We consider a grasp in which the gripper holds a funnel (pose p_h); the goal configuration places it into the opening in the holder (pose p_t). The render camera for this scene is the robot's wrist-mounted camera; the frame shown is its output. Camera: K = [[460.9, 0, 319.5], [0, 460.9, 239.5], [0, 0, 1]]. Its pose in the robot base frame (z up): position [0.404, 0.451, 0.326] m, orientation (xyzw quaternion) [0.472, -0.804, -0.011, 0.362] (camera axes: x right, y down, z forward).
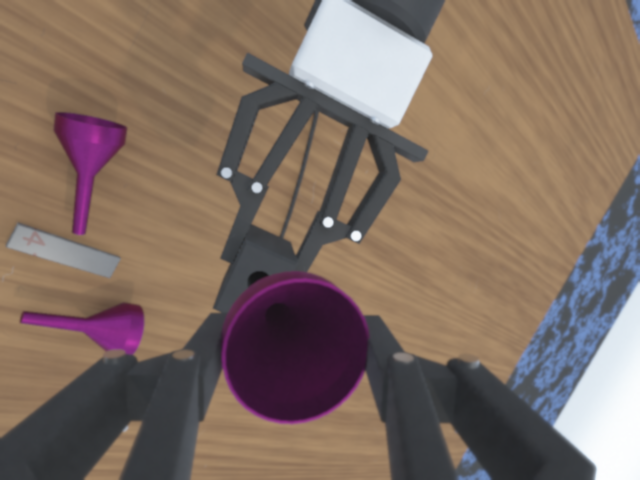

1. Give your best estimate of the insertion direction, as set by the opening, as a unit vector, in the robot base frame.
[-0.42, -0.32, -0.85]
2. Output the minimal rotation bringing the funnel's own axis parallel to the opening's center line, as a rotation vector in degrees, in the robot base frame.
[-7, 2, 3]
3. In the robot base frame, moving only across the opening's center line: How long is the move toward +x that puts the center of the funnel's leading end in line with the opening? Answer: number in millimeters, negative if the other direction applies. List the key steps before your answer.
Move to the right ≈ -1.7 mm, along [-0.34, -0.81, 0.47]
Move toward the bottom of the picture ≈ 3.2 mm, along [-0.84, 0.49, 0.23]
x: -1.7 × -0.34 + 3.2 × -0.84 = -2.1 mm
=> -2.1
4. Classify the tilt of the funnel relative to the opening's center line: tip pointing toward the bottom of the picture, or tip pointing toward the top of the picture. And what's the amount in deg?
down, 2°
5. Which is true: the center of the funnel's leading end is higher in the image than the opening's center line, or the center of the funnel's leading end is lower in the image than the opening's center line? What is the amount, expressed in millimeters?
higher, 3.2 mm
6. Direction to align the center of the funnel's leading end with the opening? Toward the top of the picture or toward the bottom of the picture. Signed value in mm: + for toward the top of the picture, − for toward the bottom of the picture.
-3.2
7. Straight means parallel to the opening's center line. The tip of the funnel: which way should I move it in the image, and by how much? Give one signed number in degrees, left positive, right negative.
-8°
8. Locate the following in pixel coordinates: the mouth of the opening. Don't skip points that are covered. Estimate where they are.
[259, 282]
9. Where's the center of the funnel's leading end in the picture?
[262, 288]
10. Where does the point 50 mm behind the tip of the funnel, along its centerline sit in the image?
[284, 326]
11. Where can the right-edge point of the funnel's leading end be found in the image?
[272, 287]
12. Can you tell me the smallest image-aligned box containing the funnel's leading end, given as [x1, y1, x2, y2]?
[252, 278, 272, 298]
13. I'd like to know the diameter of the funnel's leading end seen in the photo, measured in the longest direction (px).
20 px
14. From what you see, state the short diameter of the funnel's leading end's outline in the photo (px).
19 px
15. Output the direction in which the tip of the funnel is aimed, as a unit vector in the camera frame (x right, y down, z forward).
[-0.25, -0.13, 0.96]
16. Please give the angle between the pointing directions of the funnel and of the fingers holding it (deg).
12°
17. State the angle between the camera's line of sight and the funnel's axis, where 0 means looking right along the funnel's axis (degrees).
15°
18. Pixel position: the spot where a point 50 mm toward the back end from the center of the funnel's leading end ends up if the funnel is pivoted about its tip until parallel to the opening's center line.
[262, 333]
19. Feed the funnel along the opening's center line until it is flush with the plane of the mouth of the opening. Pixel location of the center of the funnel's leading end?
[262, 275]
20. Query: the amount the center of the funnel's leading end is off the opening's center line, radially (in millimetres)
3.6 mm
